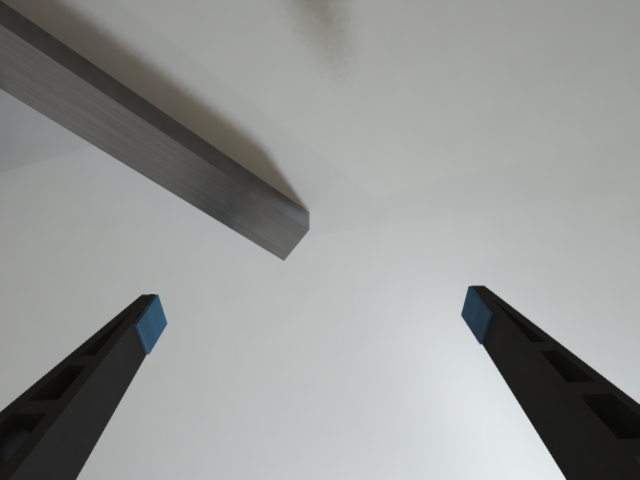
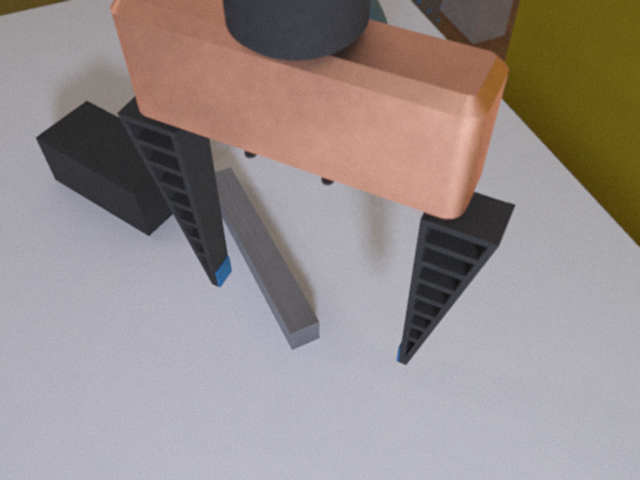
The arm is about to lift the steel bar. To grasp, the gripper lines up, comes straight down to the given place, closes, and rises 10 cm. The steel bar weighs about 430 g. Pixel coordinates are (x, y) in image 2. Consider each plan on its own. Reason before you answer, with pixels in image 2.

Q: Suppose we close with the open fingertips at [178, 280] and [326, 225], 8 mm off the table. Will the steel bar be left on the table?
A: Way in: clear.
The fingers overlap it by 11 mm from their tips.
Width at the pads: 19 mm
Once gripped, the pads press on it head-on.
Weight: about 430 g
Center of mass: [258, 251], 2 mm horizontally from the middle of where it's gripped
The pads can hold that.
Answer: No.

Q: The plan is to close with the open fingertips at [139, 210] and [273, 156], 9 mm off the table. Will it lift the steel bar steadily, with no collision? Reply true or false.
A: Way in: a finger hits the mallet at [128, 178].
Answer: false

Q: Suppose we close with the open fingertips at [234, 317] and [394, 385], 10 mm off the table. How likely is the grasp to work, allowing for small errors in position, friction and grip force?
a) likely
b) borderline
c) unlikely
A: Way in: clear.
The fingers overlap it by 10 mm from their tips.
They only catch its edge, so the first finger pushes it aside.
Answer: c

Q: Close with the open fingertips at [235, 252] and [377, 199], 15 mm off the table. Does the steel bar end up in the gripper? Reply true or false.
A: Way in: clear.
The fingers overlap it by 5 mm from their tips.
Width at the pads: 18 mm
Once gripped, the pads press on it head-on.
Weight: about 430 g
Center of mass: [258, 251], 2 mm horizontally from the middle of where it's gripped
The pads can hold that.
Answer: true

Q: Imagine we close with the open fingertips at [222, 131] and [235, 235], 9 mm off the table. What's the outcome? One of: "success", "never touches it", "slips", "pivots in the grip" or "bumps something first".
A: Way in: a finger hits the steel bar at [232, 226].
Answer: bumps something first

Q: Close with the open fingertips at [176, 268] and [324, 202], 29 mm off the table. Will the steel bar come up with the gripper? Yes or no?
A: Way in: clear.
Between the pads: nothing. They close 9 mm short of it.
Answer: No

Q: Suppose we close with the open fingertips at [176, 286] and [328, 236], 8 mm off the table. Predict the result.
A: Way in: clear.
The fingers overlap it by 12 mm from their tips.
Width at the pads: 19 mm
Once gripped, the pads press on it head-on.
Weight: about 430 g
Center of mass: [258, 251], 4 mm horizontally from the middle of where it's gripped
The pads can hold that.
Answer: It's held firmly, and lifts cleanly.

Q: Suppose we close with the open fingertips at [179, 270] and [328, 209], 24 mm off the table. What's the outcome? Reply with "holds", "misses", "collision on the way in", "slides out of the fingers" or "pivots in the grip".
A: Way in: clear.
Between the pads: nothing. They close 4 mm short of it.
Answer: misses
